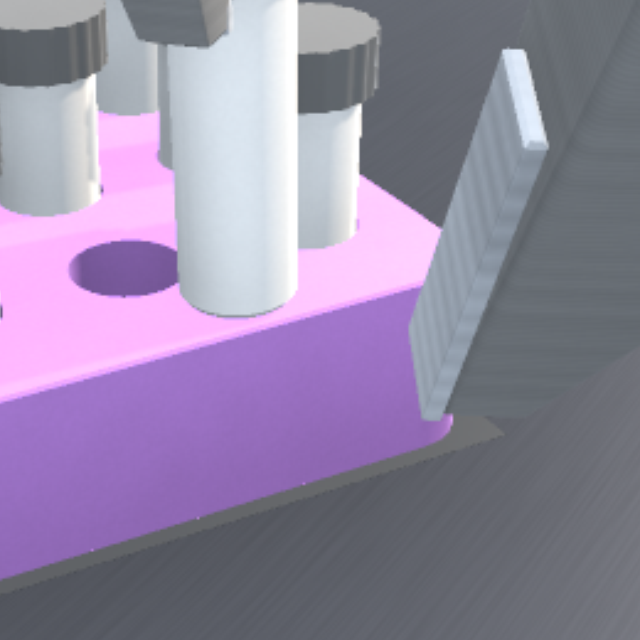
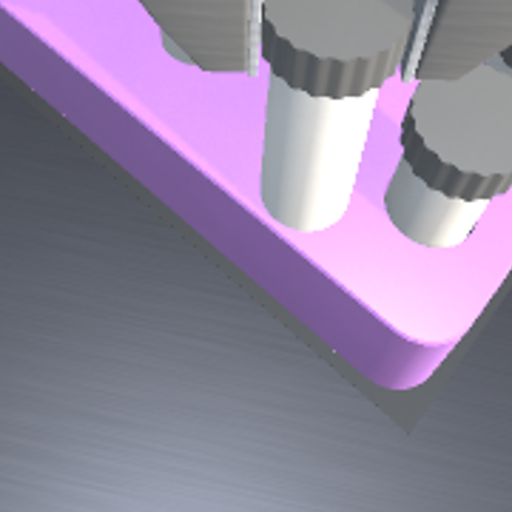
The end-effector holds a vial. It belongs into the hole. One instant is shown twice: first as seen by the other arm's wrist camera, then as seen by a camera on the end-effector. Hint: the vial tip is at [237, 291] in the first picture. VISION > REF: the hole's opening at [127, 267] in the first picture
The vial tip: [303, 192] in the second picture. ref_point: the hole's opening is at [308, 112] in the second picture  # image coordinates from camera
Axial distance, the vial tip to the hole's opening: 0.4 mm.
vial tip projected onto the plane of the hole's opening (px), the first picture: [237, 293]

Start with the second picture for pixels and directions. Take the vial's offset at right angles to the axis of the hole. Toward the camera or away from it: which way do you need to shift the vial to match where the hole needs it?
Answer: Away

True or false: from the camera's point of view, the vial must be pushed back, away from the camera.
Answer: True

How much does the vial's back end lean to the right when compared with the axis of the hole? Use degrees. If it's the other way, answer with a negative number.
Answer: -2

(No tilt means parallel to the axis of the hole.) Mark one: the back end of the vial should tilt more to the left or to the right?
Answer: right
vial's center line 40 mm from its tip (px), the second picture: [327, 55]
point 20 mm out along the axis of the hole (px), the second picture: [321, 49]

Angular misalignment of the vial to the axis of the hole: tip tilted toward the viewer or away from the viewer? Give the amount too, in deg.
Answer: toward, 1°

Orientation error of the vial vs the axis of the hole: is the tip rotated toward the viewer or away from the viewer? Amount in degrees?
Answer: toward, 1°
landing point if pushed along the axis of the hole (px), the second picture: [303, 193]
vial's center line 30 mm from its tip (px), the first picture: [232, 78]

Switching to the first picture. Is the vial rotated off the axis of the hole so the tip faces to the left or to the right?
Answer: right
